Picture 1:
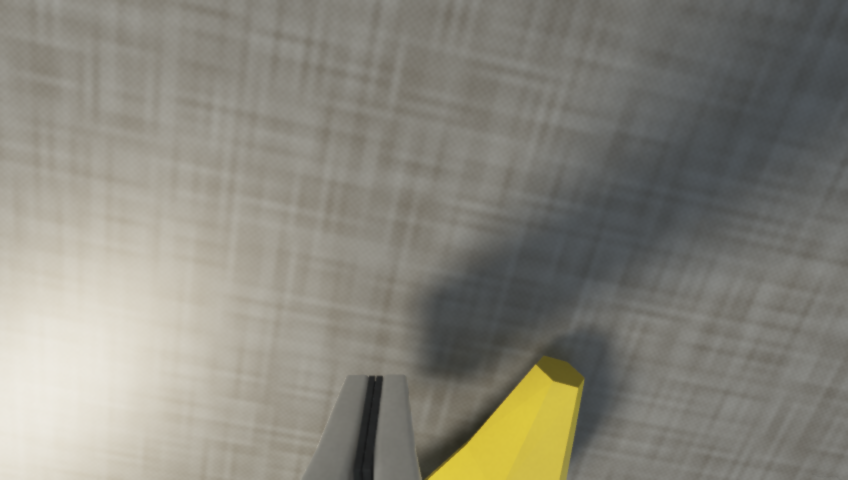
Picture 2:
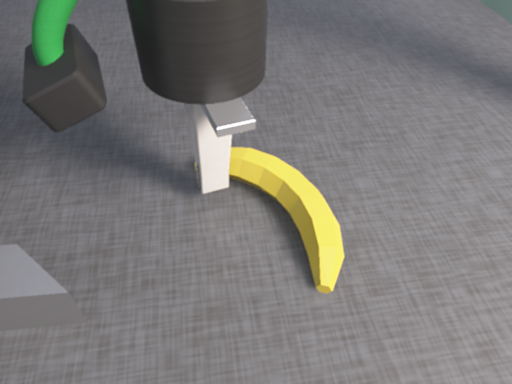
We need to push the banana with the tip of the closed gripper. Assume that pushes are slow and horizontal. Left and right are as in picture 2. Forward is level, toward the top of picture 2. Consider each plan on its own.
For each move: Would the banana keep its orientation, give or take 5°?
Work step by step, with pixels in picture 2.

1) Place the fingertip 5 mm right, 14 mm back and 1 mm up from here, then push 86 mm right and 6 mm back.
Center of mass: (281, 194)
Path: (219, 198) to (336, 205)
Looking along the push, its line passes 10 mm right of the center of mass.
Pushing on the right turns it counterclockwise.
Answer: No

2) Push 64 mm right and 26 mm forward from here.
Center of mass: (281, 194)
Path: (213, 185) to (294, 163)
Looking along the push, its line passes 25 mm left of the center of mass.
Pushing on the left turns it clockwise.
Answer: No
